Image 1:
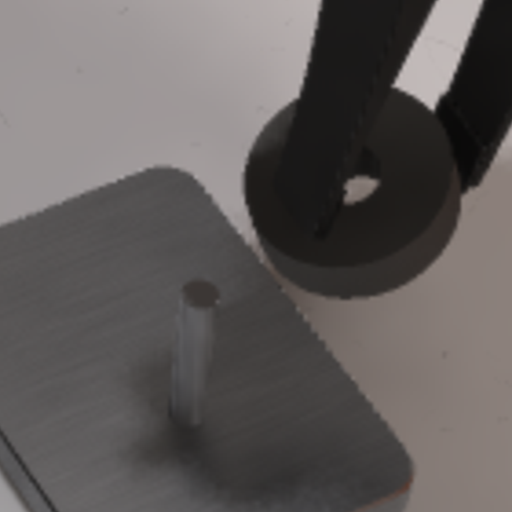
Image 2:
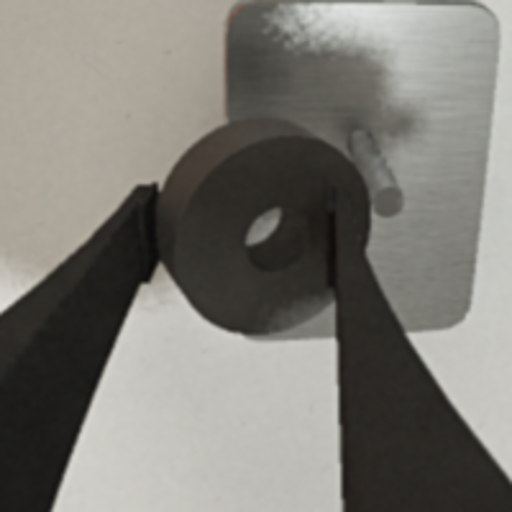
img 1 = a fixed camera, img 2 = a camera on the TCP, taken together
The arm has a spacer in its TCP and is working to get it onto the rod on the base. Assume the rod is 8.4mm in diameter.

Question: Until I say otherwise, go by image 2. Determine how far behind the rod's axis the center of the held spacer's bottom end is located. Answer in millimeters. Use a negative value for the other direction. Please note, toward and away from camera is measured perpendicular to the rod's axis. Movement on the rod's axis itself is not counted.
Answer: -15.5
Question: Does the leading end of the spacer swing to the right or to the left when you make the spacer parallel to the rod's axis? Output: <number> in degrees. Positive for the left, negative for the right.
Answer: -20
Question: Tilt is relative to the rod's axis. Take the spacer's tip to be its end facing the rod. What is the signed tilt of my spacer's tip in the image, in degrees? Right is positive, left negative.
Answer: -20°
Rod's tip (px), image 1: (200, 294)
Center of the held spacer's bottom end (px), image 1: (358, 207)
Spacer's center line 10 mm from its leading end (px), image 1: (350, 183)
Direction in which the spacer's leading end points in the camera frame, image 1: [0.21, 0.36, 0.91]
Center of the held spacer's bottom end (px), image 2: (251, 214)
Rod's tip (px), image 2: (388, 202)
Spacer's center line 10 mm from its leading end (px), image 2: (269, 232)
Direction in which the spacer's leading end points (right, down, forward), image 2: [-0.53, -0.31, 0.79]
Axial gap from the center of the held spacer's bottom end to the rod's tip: 16.7 mm
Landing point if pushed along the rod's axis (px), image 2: (247, 183)
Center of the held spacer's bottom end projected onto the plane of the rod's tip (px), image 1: (349, 259)
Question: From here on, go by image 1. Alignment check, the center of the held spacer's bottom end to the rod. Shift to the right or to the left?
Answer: Left
